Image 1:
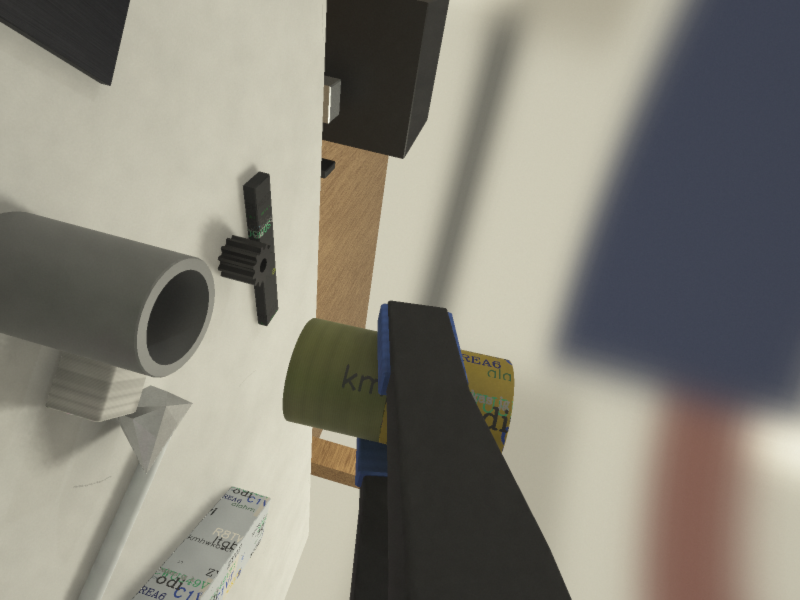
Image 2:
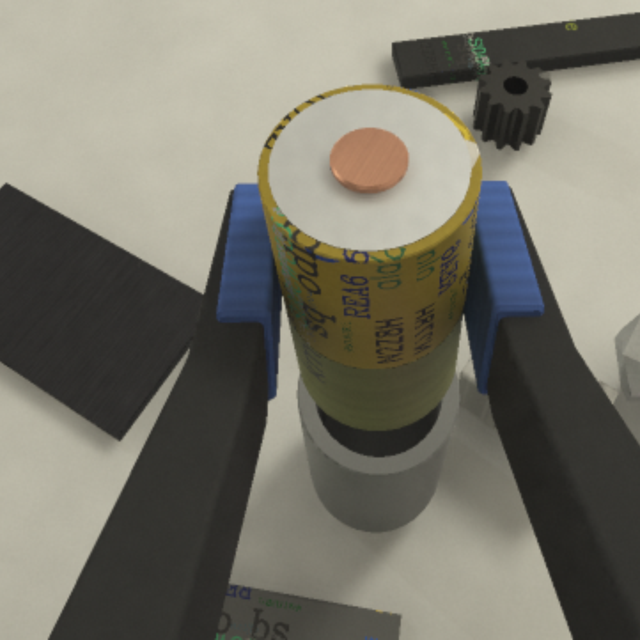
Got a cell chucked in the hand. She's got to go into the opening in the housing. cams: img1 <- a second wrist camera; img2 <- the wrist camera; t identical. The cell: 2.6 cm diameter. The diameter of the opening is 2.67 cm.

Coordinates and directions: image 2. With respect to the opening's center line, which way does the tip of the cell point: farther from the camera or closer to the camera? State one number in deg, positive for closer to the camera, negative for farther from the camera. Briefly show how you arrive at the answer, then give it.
Tip at (377, 350)
50 mm back along its center line: (369, 163)
If it were straight, that would be at (384, 176)
The difference has a component of 13.2 px farther from the camera
At about 7.15 px/mm, that's 13.2 / 7.15 = 1.8 mm
Its tail end leans asin(1.8 / 50) = 2° that way, so its tip points closer to the camera
Answer: 2
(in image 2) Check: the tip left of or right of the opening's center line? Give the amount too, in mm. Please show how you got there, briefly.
Tip at (377, 350), opening at (378, 389)
Gap along the axis ≈ 37.5 mm
Pushed straight in, it lands at (374, 424)
Its miss has a component of 2.4 px left
Scale that way ≈ 4.9 px/mm
Offset = 2.4 / 4.9 = 0.5 mm
Answer: left, 0.5 mm
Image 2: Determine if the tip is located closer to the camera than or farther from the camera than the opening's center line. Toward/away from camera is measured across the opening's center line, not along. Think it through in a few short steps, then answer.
Image 2: tip at (377, 350), opening at (378, 389)
Image 1: tip at (301, 368), opening at (180, 317)
Let g be the gap along the axis, d the offset away from image 2's camera, and s the offset to the right in image 2
s ≈ -0.5 mm
In image 2 it looks 5.9 mm out along the axis: 0.34 g + 0.94 d = 5.9
In image 1 it looks 29.7 mm out along the axis: 0.87 g + 0.38 d + 0.31 s = 29.7
Solving: g = 37.5 mm, d = -7.3 mm
Answer: closer
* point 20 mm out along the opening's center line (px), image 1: (249, 336)
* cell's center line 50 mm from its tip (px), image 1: (499, 412)
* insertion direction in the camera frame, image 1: [-0.96, -0.25, 0.08]
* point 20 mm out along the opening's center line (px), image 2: (380, 350)
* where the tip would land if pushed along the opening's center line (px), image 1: (163, 329)
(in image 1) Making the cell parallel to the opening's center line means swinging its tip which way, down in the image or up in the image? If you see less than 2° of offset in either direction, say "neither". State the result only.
up
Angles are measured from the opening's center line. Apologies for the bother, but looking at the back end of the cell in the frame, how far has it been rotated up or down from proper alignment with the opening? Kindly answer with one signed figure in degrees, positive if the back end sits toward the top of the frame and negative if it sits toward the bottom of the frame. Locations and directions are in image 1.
+3°
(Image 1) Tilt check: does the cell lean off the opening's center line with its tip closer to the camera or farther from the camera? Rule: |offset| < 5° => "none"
none
